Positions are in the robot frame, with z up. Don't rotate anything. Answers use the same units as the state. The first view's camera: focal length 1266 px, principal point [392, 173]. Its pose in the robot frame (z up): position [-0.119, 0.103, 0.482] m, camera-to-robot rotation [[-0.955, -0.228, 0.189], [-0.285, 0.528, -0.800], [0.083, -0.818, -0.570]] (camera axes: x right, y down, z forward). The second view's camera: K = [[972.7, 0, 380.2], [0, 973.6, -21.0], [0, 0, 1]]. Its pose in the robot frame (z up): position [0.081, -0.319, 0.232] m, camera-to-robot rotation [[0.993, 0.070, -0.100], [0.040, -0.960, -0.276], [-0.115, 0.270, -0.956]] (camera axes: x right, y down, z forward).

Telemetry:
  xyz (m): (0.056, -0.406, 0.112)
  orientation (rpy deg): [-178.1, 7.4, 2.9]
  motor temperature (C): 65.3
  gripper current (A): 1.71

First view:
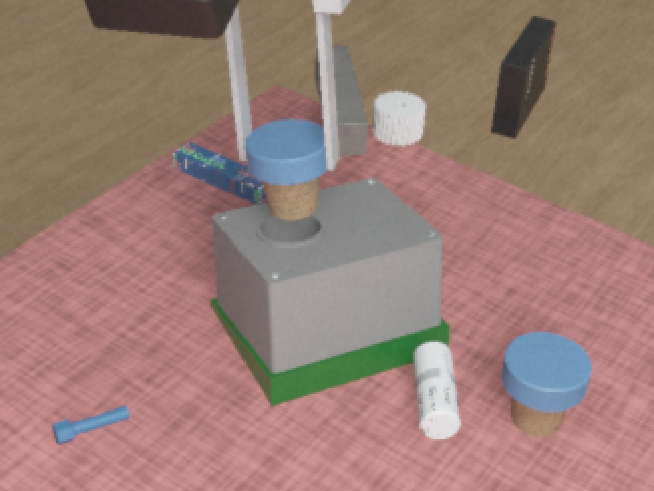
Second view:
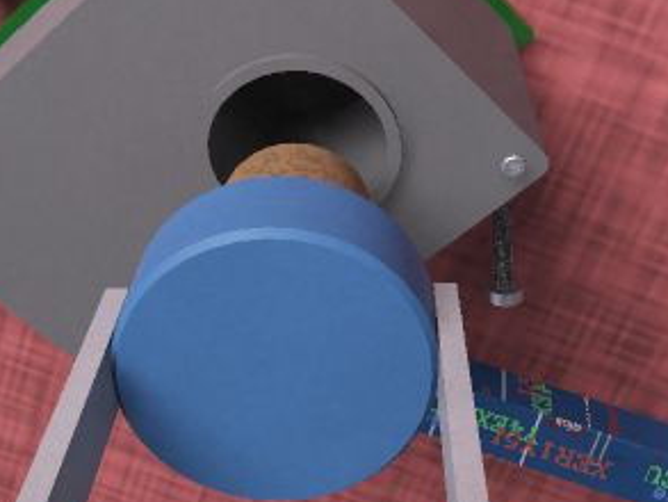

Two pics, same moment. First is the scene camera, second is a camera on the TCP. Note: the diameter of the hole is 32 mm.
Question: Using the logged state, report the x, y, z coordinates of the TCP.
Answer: (0.056, -0.406, 0.112)
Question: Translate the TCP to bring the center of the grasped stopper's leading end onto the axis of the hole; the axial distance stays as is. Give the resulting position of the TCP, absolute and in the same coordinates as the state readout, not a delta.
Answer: (0.056, -0.400, 0.113)
